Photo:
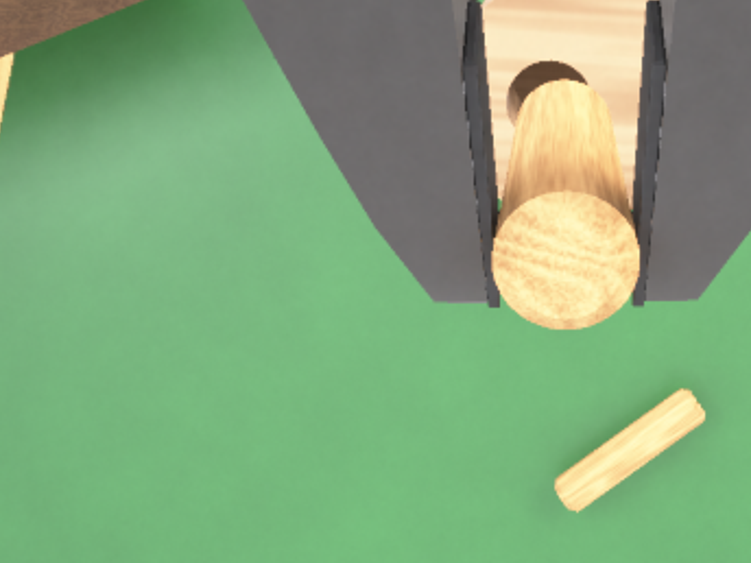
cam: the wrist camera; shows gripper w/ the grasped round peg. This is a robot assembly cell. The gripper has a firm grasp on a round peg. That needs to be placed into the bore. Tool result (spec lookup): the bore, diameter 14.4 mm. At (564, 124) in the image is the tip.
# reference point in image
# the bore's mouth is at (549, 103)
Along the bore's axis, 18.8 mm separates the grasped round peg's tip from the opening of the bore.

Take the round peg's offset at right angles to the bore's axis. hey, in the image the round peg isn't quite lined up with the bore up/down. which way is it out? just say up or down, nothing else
up
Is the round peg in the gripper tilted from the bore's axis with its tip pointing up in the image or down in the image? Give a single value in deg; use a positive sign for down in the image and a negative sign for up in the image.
0
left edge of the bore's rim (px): (506, 103)
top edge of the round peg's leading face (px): (564, 90)
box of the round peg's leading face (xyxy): [530, 91, 597, 156]
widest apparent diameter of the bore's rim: 86 px
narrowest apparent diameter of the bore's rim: 84 px
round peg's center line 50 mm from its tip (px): (565, 236)
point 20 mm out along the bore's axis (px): (547, 132)
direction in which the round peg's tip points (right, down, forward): [-0.02, -0.31, 0.95]
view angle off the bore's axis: 12°
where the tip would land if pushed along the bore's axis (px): (563, 98)
